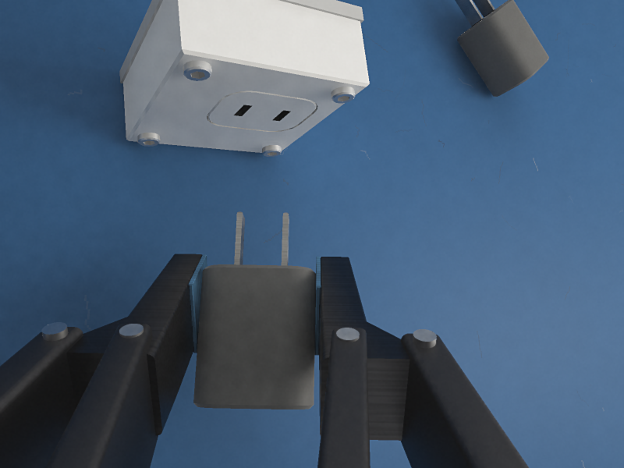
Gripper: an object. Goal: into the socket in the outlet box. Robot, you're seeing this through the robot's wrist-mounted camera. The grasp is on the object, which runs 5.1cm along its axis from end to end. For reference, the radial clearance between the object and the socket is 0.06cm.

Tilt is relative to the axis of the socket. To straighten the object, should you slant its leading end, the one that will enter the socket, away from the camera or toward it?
toward

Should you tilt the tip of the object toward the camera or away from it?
toward

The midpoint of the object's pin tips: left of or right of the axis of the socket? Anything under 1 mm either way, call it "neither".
Left

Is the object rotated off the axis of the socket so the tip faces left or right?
Right

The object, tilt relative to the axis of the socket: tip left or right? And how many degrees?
8 deg right

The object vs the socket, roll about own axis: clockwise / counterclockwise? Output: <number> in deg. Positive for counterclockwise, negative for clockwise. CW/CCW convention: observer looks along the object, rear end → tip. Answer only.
31
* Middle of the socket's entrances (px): (262, 113)
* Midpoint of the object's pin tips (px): (263, 215)
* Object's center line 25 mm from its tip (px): (259, 303)
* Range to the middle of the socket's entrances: 16.4 cm
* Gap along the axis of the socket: 31.2 mm
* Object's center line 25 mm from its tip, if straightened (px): (272, 303)
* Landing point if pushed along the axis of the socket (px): (253, 111)
